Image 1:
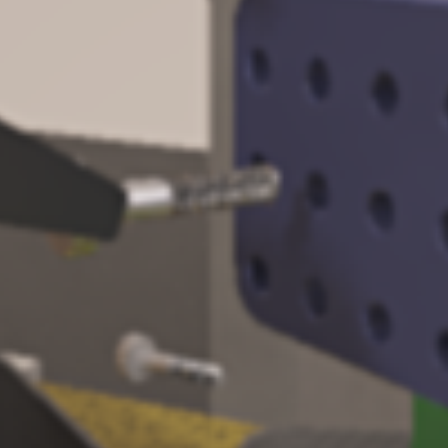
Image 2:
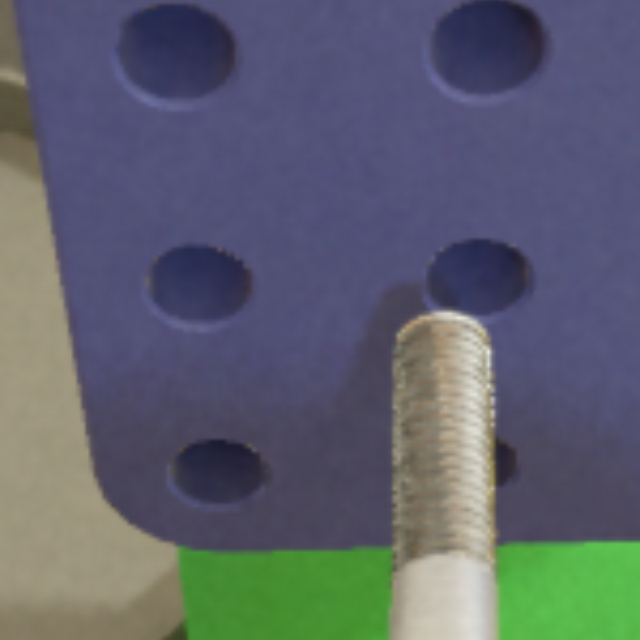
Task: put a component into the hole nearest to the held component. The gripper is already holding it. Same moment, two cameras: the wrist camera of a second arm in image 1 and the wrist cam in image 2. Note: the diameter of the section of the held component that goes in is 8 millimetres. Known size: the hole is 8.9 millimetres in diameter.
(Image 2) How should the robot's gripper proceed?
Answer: Tilt the component's tail end 3° right, pivoting on its tip. Shift the component 3.3 mm right and 2.2 mm to the far side. Then slide it straight in.
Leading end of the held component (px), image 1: (270, 184)
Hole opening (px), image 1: (316, 192)
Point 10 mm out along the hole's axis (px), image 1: (276, 196)
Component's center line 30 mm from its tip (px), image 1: (142, 200)
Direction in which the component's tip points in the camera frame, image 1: [0.85, -0.18, 0.50]
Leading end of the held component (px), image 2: (442, 343)
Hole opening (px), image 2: (477, 283)
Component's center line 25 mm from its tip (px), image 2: (444, 584)
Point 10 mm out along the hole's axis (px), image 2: (485, 365)
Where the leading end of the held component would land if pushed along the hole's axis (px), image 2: (437, 267)
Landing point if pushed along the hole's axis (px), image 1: (307, 180)
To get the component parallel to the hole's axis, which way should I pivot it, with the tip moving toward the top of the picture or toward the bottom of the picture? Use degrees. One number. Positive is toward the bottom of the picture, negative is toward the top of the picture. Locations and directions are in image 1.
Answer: 1
